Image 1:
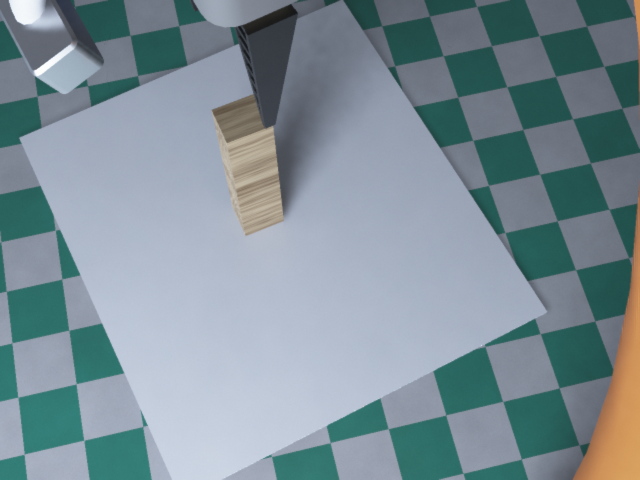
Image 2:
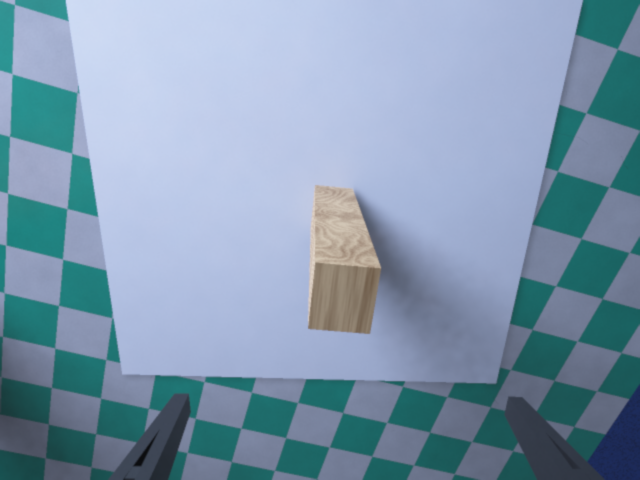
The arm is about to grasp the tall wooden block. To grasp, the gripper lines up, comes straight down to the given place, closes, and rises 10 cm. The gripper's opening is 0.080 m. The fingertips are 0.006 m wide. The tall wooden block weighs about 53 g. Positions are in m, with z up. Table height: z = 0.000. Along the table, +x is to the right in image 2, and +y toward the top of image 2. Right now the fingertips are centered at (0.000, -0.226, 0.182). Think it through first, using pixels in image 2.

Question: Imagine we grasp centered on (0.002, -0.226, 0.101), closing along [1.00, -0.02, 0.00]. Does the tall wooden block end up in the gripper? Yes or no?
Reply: Open fingertips: (247, 268) and (431, 271)
Their height above the table: 0.101 m
Way in: clear.
The fingers overlap it by 0.025 m from their tips.
Width at the pads: 0.025 m
Once gripped, the pads press on it about 5° from head-on.
Weight: about 53 g
Center of mass: (335, 241), 0.001 m horizontally from the middle of where it's gripped
The pads can hold that.
Answer: Yes
